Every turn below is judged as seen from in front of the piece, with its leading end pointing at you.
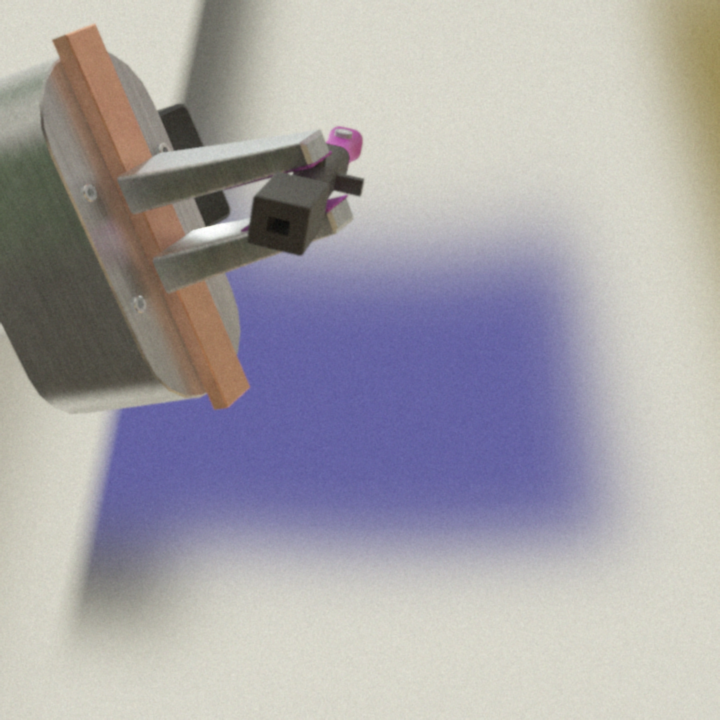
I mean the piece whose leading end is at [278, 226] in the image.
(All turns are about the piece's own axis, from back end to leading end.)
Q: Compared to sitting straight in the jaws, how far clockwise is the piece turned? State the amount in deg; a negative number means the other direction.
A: +31
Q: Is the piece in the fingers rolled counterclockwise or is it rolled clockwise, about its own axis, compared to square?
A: clockwise
